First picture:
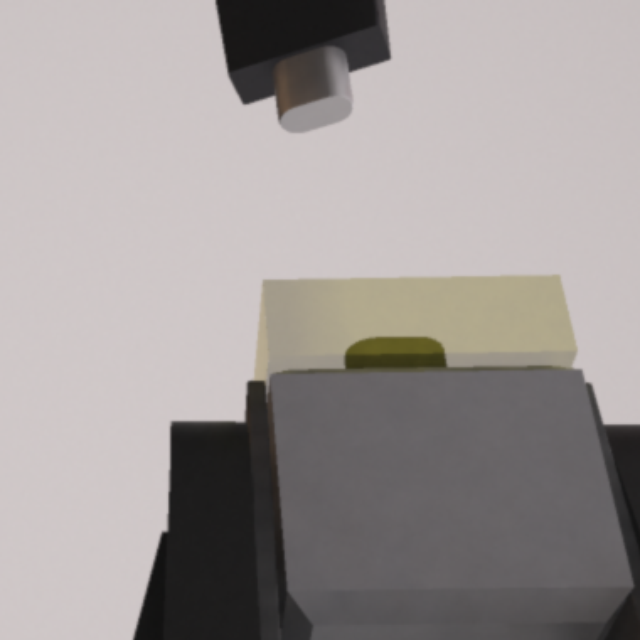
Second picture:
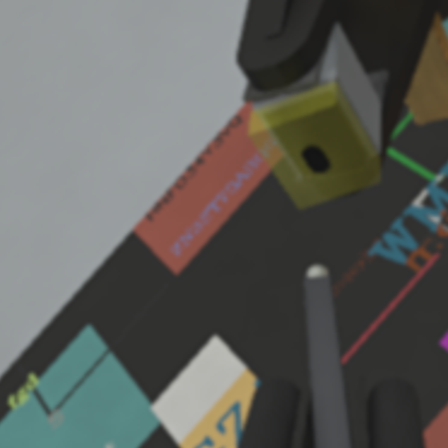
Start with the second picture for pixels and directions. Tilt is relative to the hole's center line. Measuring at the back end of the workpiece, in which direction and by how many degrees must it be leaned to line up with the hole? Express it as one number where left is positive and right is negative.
+6°

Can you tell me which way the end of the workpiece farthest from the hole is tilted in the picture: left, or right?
Right

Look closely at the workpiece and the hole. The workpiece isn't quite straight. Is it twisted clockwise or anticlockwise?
clockwise

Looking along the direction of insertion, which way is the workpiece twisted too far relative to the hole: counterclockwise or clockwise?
clockwise

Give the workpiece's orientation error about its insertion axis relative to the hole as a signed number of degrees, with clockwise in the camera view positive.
22°

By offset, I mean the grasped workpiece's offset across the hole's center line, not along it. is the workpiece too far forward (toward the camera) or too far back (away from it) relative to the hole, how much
too far back, 3.1 mm

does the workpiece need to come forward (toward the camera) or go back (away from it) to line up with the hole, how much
forward, 3.1 mm

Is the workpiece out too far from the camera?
Yes

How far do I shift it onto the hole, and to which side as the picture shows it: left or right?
1.1 mm to the left

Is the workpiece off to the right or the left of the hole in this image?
The right

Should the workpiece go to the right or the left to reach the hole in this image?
The left
